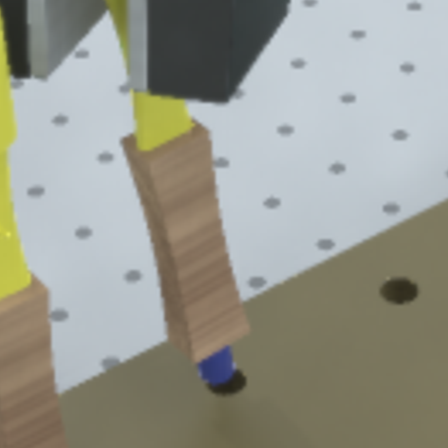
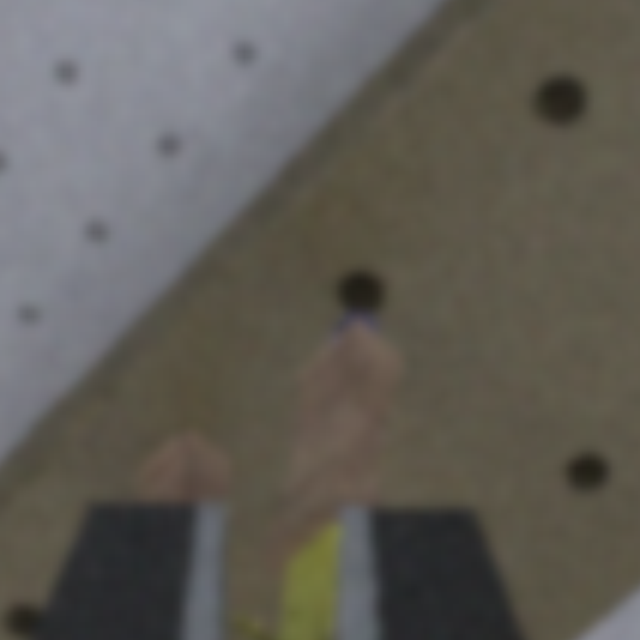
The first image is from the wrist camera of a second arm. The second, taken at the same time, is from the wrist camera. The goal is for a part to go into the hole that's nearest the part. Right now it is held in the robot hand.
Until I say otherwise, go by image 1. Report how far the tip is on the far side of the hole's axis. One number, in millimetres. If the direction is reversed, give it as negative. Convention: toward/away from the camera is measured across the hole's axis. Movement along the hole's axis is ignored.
-1.6
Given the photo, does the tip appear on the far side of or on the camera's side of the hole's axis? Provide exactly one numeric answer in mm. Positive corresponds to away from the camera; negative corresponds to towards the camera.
-1.6
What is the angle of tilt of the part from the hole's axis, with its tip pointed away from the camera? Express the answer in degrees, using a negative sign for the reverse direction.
-2
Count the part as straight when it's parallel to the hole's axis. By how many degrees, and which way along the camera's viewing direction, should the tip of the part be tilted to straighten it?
2° away from the camera
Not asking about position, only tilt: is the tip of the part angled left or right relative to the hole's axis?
Right
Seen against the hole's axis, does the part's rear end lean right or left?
Left
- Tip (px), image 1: (217,373)
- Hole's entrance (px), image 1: (225,380)
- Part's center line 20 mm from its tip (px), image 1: (183,220)
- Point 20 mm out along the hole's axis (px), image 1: (214,232)
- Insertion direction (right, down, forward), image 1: [0.00, 0.77, 0.64]
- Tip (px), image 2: (358,330)
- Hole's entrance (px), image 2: (361,294)
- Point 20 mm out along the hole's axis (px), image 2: (366,428)
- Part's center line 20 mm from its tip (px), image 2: (333,470)
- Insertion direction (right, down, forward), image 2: [-0.01, -0.57, 0.82]
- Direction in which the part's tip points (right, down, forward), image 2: [0.10, -0.57, 0.82]
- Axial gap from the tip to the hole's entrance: 2.8 mm
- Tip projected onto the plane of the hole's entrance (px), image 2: (357,313)
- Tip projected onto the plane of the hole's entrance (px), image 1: (218,392)
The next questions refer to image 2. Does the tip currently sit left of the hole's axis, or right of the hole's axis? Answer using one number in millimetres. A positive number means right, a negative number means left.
-0.4
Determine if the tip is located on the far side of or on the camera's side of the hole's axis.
Far side
